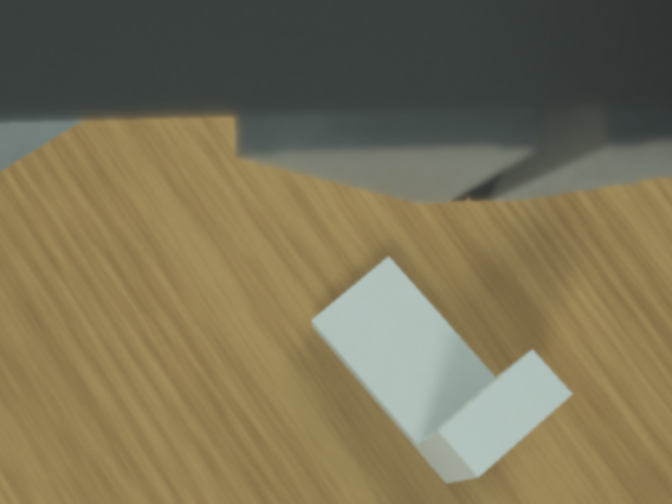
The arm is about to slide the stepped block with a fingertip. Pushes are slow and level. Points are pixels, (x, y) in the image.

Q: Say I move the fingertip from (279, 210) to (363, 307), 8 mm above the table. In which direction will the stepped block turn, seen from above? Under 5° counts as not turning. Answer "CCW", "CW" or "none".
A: none
